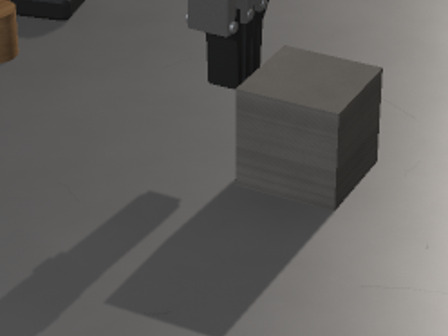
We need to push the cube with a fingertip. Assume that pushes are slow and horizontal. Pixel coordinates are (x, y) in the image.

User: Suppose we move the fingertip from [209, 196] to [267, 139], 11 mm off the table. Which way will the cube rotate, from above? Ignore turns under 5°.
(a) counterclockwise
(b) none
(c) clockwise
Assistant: c
